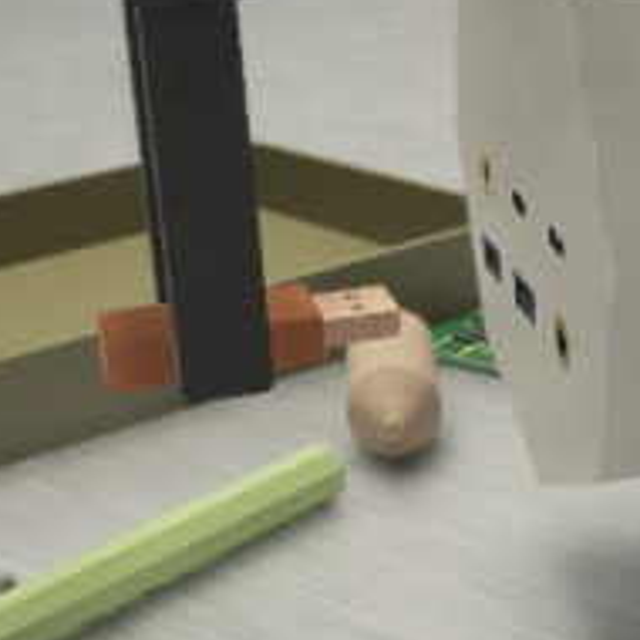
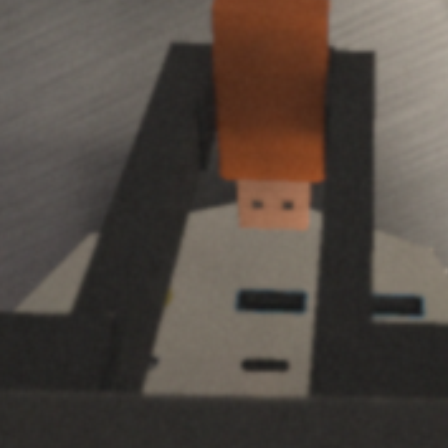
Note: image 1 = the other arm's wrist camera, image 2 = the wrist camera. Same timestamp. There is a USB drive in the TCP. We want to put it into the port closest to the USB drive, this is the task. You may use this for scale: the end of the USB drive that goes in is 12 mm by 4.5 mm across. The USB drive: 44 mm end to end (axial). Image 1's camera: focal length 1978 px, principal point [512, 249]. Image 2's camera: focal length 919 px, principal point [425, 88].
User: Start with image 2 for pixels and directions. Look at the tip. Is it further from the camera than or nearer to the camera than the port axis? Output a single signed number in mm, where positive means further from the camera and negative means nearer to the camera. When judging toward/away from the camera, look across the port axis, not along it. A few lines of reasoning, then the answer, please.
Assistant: Image 2: tip at [274, 221], port at [271, 301]
Image 1: tip at [392, 310], port at [524, 297]
Let g be the gap along the axis, d the offset away from image 2's camera, and s the offset to the right in image 2
s ≈ 0.0 mm
In image 2 it looks 13.8 mm out along the axis: 0.69 g + 0.73 d = 13.8
In image 1 it looks 20.4 mm out along the axis: 0.98 g + 0.06 d + 0.2 s = 20.4
Solving: g = 20.9 mm, d = -0.8 mm
Final answer: -0.8
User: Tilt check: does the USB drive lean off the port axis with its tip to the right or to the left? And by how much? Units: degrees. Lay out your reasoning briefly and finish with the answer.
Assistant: Tip at [274, 221]
30 mm back along its center line: [272, 79]
If it were straight, that would be at [279, 79]
The difference has a component of 7.1 px to the left
At about 6.35 px/mm, that's 7.1 / 6.35 = 1.1 mm
Its tail end leans asin(1.1 / 30) = 2° that way, so its tip points to the right
Final answer: right, 2 deg
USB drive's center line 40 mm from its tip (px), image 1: [129, 348]
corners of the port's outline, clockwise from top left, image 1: [514, 270], [533, 292], [535, 325], [516, 301]
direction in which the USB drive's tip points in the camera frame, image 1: [0.96, -0.13, 0.24]
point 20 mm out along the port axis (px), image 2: [274, 222]
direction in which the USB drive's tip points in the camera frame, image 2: [-0.08, 0.83, 0.55]
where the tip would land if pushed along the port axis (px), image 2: [271, 304]
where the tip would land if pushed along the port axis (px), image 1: [524, 293]
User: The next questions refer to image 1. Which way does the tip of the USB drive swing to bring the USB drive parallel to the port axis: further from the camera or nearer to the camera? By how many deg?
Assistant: nearer, 2 deg
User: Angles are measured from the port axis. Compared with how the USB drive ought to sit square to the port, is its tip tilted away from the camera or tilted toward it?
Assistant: Away from the camera
